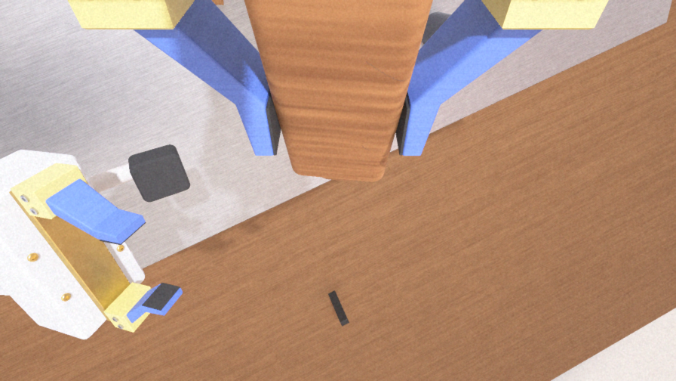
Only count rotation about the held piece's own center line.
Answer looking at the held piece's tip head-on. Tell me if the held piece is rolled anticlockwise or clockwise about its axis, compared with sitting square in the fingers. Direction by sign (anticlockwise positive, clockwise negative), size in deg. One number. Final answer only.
6
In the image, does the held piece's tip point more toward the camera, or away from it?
away
